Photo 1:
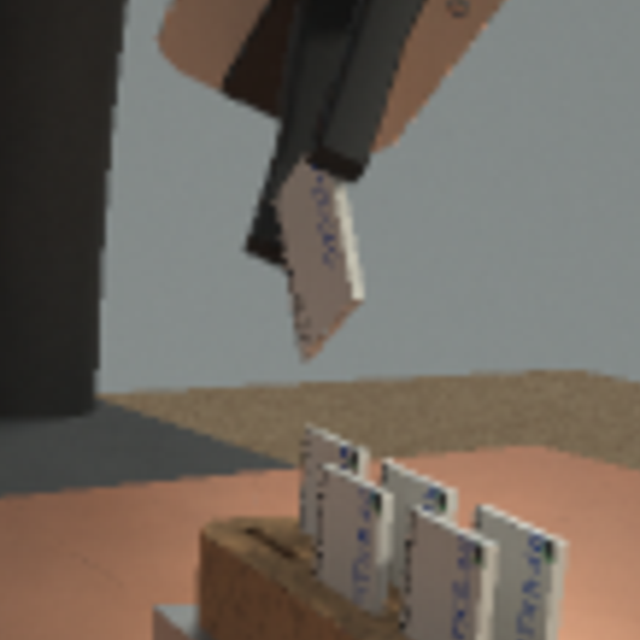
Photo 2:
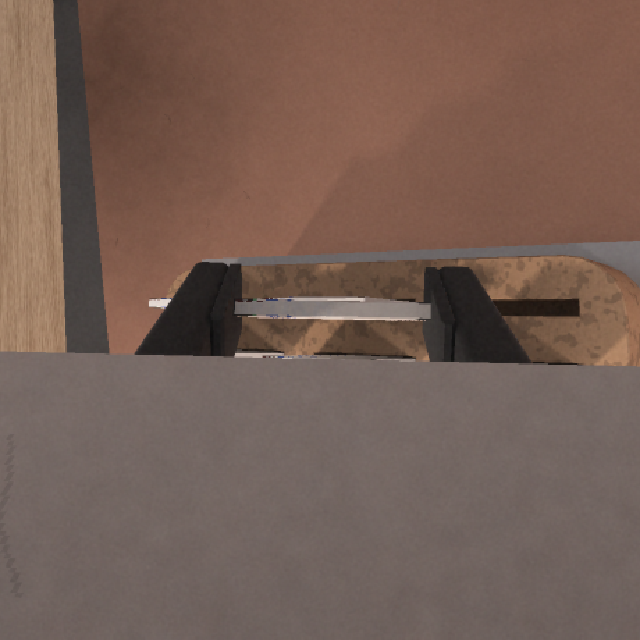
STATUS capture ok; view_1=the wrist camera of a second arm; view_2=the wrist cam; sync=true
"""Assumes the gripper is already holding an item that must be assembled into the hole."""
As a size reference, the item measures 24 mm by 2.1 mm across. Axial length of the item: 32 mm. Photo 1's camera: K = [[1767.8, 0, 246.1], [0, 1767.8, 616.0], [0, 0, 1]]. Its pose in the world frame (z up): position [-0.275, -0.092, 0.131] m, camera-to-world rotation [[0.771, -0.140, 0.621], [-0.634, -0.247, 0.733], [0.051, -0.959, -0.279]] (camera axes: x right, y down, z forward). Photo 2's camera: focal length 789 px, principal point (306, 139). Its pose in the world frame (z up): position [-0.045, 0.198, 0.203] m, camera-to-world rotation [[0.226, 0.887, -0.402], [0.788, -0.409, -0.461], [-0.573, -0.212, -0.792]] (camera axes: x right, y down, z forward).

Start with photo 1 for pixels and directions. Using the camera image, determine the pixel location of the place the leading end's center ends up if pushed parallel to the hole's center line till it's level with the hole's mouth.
(316, 562)
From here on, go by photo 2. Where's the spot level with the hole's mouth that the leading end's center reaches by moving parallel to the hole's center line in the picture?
(442, 320)
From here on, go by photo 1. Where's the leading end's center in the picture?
(331, 331)
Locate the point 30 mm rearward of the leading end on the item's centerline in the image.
(304, 174)
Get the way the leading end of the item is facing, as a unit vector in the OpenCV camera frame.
[0.14, 0.96, -0.26]
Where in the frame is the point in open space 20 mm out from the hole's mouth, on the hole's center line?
(278, 435)
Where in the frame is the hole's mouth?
(272, 543)
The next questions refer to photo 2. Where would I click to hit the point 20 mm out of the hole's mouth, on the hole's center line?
(469, 302)
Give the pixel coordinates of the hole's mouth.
(512, 307)
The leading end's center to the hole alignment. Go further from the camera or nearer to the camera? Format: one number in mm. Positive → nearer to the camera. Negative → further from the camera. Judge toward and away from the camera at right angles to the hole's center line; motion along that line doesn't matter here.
14.3
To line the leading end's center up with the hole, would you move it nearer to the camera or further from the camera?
nearer
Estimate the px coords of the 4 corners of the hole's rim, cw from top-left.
(451, 299), (578, 298), (579, 316), (452, 315)
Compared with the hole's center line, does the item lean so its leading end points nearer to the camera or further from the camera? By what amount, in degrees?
further, 33°
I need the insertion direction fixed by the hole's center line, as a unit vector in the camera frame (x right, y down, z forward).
[0.57, 0.21, 0.79]
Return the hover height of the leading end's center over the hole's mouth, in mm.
40.7 mm
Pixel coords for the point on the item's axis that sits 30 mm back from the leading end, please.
(332, 309)
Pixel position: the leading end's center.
(332, 312)
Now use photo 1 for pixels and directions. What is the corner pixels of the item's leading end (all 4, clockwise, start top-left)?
(353, 299), (365, 299), (310, 361), (300, 360)
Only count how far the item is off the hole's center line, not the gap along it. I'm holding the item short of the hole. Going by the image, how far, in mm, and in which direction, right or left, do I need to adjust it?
8.2 mm, left
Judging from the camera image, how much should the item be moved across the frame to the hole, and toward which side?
8.2 mm toward the left
